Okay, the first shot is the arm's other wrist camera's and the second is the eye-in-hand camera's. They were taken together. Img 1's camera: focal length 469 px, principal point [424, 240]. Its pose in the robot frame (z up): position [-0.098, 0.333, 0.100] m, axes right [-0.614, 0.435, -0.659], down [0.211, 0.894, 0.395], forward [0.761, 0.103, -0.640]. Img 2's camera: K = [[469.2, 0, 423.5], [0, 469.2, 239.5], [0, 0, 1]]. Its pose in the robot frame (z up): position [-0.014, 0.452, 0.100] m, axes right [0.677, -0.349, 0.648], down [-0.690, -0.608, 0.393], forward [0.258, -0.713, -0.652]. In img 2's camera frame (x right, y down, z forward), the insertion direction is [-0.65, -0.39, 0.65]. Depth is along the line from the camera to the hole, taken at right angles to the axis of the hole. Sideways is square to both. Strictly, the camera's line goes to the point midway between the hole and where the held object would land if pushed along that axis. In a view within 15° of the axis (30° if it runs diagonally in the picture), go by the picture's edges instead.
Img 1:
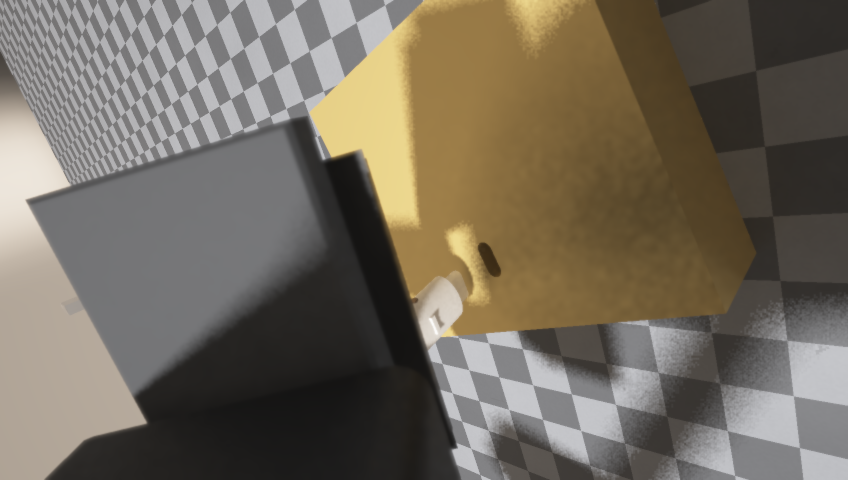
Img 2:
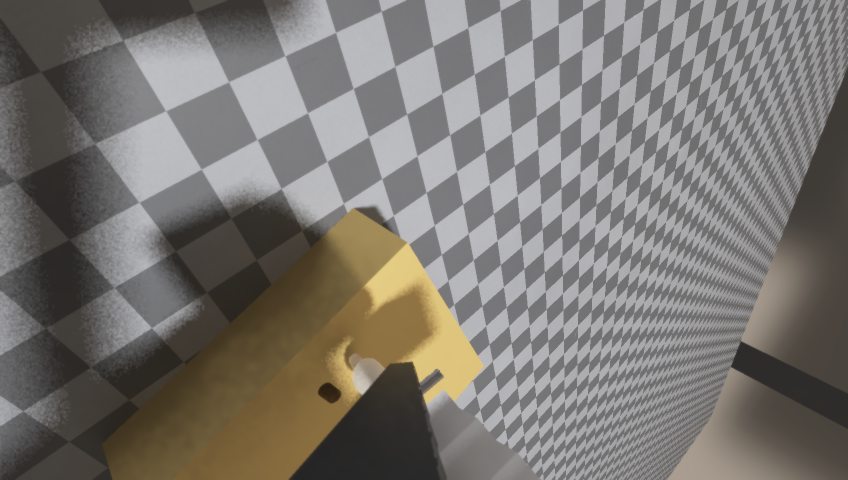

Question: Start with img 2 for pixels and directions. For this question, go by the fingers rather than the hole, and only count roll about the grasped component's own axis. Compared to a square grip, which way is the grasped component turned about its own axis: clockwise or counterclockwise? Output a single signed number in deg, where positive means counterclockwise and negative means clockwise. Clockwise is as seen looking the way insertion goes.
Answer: 0
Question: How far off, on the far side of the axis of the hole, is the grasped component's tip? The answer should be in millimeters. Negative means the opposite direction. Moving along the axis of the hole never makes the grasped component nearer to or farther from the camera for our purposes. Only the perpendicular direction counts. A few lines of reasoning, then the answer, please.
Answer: Img 2: tip at [356, 364], hole at [329, 393]
Img 1: tip at [460, 283], hole at [489, 259]
Let g be the gap along the axis, d the offset away from img 2's camera, and s the offset to the right in img 2
s ≈ 9.1 mm
In img 2 it looks -0.6 mm out along the axis: 0.79 g + 0.61 d - 0.03 s = -0.6
In img 1 it looks 0.5 mm across the axis (down is positive): -0.93 d - 0.36 s = 0.5
Solving: g = 2.7 mm, d = -4.1 mm
Answer: -4.1
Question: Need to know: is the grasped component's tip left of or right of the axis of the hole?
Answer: Right
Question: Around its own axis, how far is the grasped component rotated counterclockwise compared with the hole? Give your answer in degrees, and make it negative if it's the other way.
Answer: -14
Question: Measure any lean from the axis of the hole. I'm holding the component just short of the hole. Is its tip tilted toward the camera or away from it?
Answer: Away from the camera.
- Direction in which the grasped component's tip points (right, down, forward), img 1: [0.60, -0.50, 0.62]
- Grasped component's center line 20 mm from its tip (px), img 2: [403, 412]
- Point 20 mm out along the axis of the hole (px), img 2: [377, 448]
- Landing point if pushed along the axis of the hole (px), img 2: [351, 358]
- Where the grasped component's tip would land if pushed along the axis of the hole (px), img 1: [467, 278]
